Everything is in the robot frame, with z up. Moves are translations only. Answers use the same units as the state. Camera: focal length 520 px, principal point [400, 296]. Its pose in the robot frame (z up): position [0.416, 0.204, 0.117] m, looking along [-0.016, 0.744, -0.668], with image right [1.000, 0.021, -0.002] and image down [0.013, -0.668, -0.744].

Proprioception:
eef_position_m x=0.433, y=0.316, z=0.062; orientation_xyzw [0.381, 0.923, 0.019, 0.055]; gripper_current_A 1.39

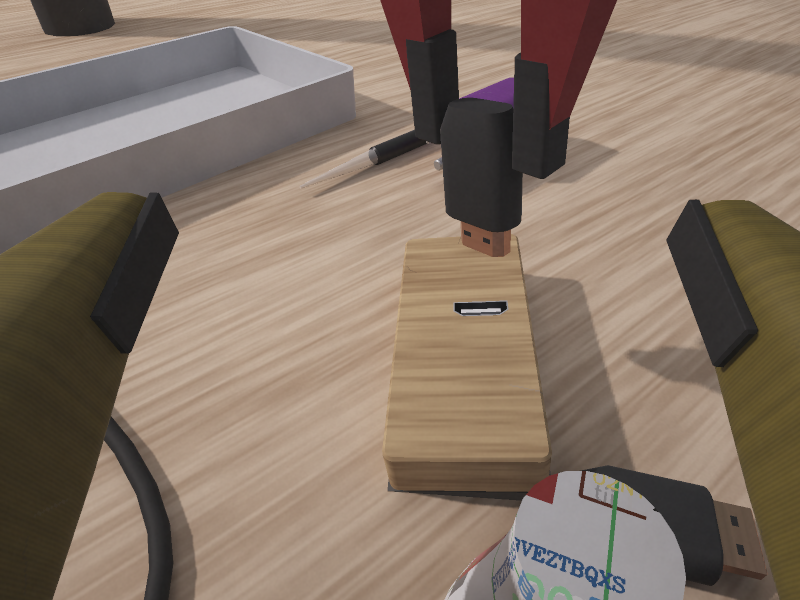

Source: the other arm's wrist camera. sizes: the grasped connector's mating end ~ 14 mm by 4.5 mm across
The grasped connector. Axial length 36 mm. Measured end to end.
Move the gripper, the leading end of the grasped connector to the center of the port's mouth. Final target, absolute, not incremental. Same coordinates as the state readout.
x=0.434, y=0.315, z=0.041
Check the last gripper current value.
1.39 A
